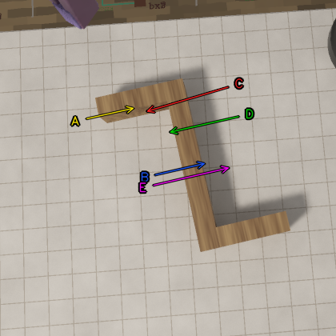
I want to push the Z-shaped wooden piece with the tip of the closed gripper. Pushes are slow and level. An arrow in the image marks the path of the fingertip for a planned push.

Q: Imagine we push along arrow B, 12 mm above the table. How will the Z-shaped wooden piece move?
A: It slides along with almost no turn.
